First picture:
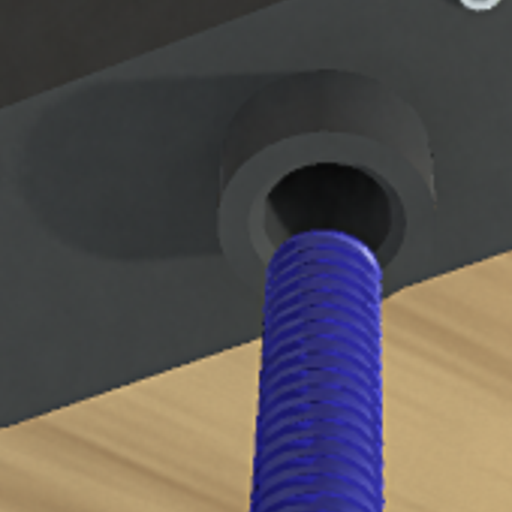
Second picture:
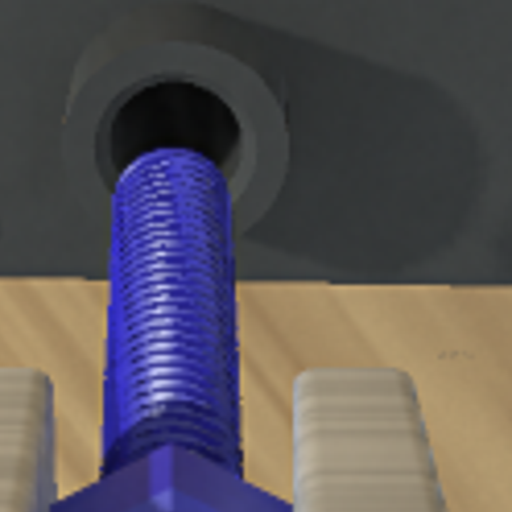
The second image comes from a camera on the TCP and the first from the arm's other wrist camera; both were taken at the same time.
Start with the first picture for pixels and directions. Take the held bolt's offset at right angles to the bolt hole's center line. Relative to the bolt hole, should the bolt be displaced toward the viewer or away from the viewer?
Away from the viewer

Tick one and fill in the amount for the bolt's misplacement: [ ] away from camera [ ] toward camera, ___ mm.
Toward camera, 1 mm

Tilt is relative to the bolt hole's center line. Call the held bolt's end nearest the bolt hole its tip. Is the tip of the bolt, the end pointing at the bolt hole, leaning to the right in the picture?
Yes

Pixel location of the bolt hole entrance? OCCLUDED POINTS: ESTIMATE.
(327, 224)

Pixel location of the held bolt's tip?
(323, 274)

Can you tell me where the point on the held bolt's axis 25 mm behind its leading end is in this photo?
(317, 473)

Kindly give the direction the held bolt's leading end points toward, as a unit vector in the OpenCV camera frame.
[0.03, -0.47, 0.88]

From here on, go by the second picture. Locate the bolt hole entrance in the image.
(175, 149)

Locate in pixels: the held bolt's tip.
(172, 200)

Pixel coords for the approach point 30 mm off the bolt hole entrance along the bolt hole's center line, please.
(166, 294)

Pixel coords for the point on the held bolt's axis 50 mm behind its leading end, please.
(171, 494)

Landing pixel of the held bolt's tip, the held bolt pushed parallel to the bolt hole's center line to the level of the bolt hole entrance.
(175, 160)

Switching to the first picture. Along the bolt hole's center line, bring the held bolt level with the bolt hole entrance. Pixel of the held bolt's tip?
(322, 215)

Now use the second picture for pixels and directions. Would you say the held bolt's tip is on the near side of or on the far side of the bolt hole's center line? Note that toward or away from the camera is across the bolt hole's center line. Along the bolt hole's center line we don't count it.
far side

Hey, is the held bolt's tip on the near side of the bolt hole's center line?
no
